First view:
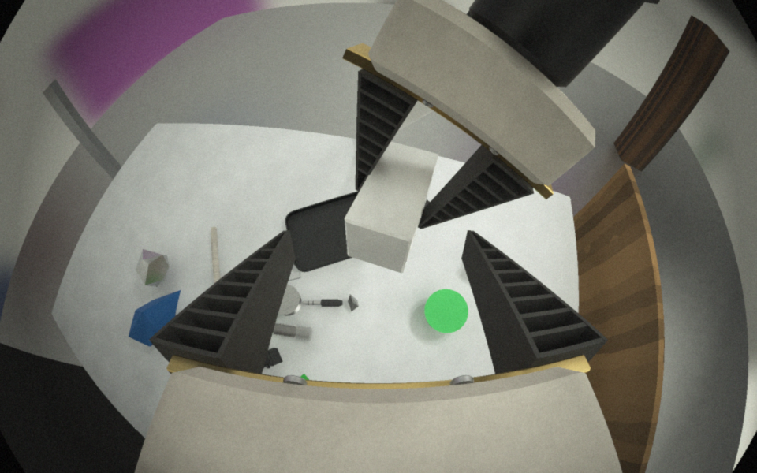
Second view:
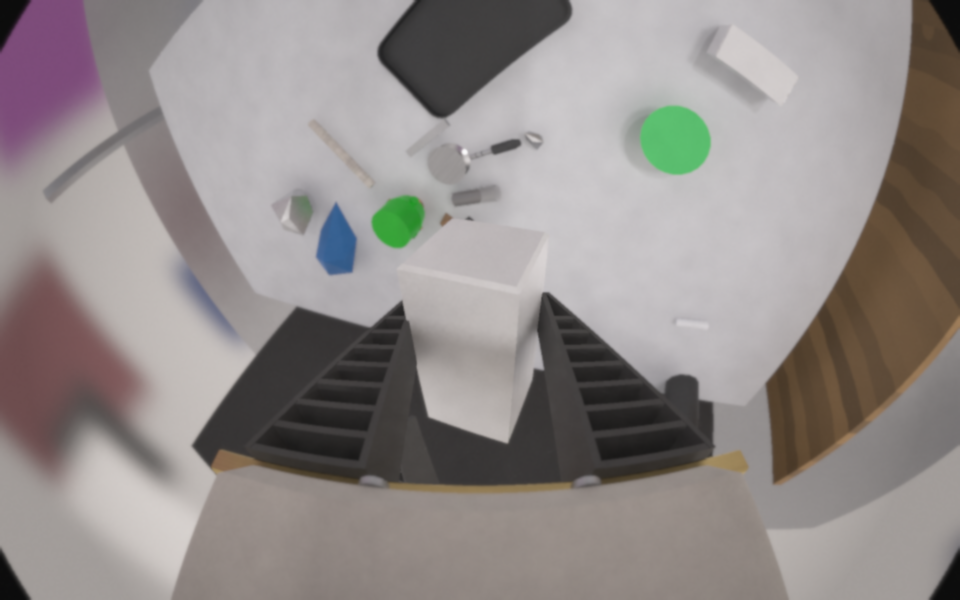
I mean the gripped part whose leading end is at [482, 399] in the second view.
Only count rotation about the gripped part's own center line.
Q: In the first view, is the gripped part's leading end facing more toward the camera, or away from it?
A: Toward
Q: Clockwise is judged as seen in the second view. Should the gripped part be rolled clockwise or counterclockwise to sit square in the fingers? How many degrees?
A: 21.6° counterclockwise
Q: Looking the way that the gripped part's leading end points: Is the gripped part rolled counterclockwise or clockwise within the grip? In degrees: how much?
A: 21.6° clockwise
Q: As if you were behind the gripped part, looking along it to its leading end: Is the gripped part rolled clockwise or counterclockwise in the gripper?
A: Clockwise
